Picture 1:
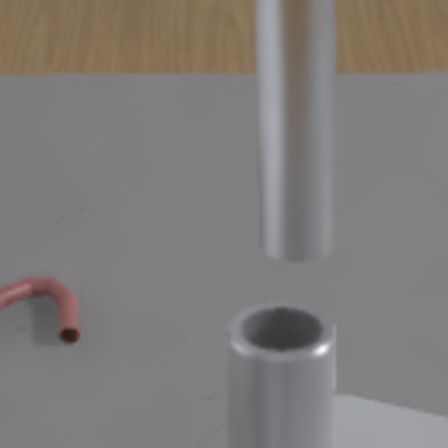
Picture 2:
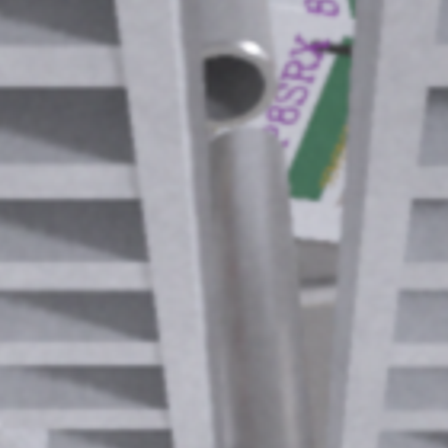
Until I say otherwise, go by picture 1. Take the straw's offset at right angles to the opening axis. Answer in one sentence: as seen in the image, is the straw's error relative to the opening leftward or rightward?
Its error is rightward.
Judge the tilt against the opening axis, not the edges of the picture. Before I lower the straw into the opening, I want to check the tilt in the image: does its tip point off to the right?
Yes
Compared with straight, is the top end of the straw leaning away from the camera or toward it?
Away
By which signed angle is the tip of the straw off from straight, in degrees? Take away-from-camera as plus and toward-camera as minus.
-2°
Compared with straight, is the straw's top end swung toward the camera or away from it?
The top end is swung away from the camera.
